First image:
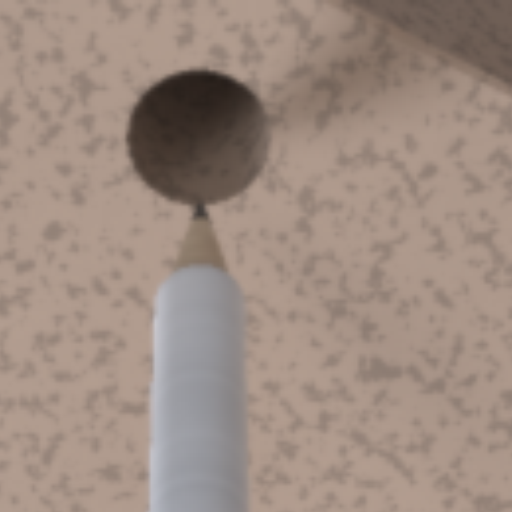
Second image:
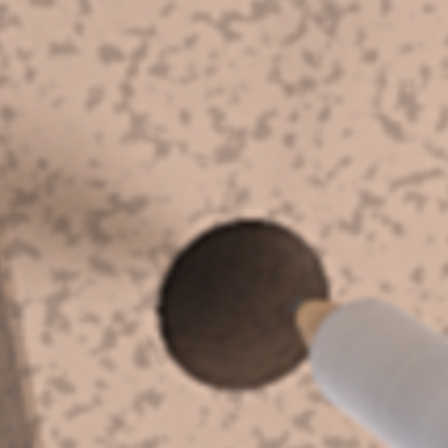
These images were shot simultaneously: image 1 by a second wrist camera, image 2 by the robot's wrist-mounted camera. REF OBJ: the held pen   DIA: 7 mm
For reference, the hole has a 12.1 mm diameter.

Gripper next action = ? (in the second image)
It's lined up and straight, so guide it straight in.
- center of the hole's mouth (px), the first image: [198, 139]
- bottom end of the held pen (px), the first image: [200, 206]
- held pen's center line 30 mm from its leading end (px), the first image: [199, 430]
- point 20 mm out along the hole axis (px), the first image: [199, 274]
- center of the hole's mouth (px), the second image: [244, 305]
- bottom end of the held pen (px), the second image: [296, 305]
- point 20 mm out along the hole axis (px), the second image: [334, 371]
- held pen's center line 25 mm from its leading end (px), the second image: [423, 395]
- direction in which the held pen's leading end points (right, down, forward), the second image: [-0.46, -0.13, 0.88]
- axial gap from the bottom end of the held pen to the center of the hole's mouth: 6.8 mm
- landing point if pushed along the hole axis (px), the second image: [266, 284]
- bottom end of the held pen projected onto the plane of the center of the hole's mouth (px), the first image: [200, 162]

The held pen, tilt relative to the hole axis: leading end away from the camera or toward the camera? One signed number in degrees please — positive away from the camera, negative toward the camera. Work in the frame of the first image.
0
